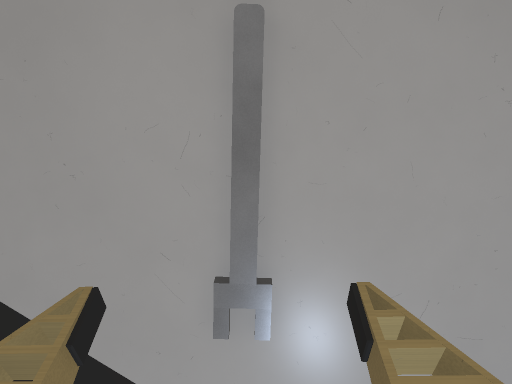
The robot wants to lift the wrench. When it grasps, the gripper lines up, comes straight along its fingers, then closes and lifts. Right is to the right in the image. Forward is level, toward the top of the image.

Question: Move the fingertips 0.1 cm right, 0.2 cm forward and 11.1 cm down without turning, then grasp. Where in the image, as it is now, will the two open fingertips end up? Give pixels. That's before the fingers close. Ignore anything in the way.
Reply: (185, 204) and (301, 202)

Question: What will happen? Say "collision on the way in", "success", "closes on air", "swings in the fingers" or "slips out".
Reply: success
